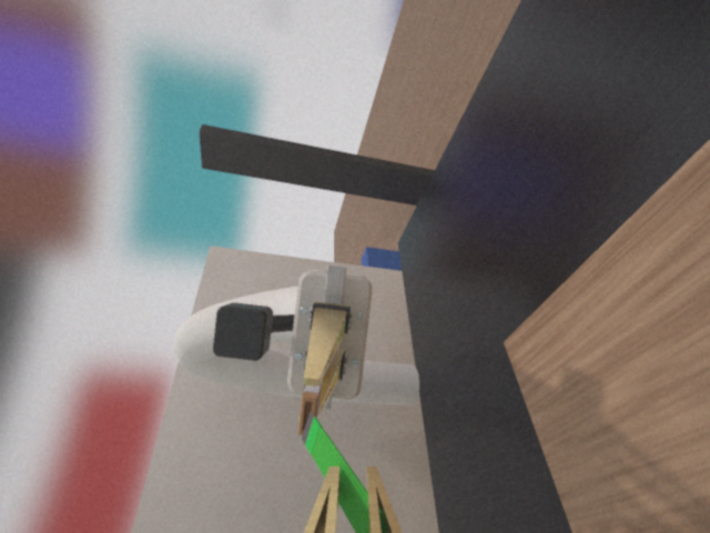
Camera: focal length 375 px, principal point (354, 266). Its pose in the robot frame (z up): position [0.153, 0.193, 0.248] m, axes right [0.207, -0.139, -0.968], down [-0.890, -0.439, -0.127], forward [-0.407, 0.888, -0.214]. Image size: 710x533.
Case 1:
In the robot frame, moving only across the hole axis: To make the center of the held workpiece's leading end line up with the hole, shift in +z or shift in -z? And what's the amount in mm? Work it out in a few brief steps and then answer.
Move right ≈ -0.8 mm, along [-0.05, -0.25, -0.97]
Move away from the camera ≈ -0.7 mm, along [-0.92, -0.37, 0.14]
z: -0.8 × -0.97 + -0.7 × 0.14 = 0.7 mm
Answer: 0.7 mm +z
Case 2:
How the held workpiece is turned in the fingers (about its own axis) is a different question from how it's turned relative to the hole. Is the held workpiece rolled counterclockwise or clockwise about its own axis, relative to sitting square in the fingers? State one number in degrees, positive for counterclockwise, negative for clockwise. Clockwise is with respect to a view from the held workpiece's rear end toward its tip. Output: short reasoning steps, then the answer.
Across its tip, its midline runs from (302, 438) to (311, 412)
Square in the fingers, that would run from (307, 438) to (306, 412)
So it's rolled about 19° clockwise
Answer: -19
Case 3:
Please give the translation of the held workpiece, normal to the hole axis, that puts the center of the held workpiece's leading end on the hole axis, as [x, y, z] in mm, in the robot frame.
[0.6, 0.4, 0.7]
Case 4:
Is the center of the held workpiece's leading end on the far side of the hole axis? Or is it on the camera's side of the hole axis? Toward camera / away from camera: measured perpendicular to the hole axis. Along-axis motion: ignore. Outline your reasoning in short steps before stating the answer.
Tip at (307, 425), hole at (307, 416)
Gap along the axis ≈ 5.2 mm
Pushed straight in, it lands at (308, 419)
Its miss has a component of 1.8 px away from the camera
Scale that way ≈ 2.78 px/mm
Offset = 1.8 / 2.78 = 0.6 mm
Answer: far side
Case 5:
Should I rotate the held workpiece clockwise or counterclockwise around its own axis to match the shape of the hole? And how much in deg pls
12 deg counterclockwise
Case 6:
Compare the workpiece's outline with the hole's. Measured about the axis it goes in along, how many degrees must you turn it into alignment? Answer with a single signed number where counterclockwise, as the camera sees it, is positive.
+12 degrees
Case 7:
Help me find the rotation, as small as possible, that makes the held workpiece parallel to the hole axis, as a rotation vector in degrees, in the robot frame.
[-23, -10, 2]
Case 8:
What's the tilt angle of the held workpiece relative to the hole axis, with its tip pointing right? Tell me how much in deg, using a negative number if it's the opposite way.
-25
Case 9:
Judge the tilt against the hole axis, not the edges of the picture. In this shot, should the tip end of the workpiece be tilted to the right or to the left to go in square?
It should be tilted to the right.
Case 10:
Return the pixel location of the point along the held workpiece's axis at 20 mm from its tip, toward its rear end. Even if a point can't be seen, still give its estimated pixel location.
(327, 458)
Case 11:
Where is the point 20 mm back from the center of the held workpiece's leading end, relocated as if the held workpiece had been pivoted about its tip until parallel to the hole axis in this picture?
(298, 455)
